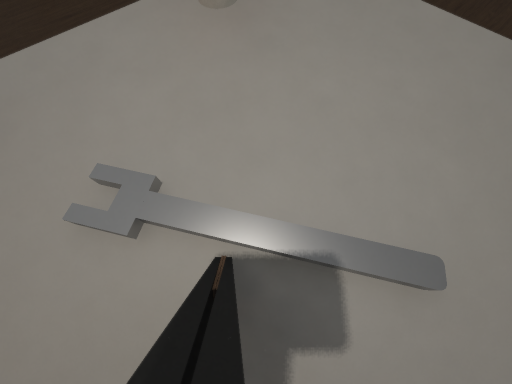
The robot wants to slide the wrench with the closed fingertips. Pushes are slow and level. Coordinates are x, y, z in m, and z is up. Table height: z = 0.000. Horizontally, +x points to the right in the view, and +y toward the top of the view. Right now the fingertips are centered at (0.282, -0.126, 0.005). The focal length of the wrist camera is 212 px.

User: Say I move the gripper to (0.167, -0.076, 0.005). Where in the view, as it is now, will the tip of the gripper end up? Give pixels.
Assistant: (68, 192)

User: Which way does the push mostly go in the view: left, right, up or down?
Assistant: left

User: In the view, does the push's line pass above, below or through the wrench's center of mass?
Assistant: Below it

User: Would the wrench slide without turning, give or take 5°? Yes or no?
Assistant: No
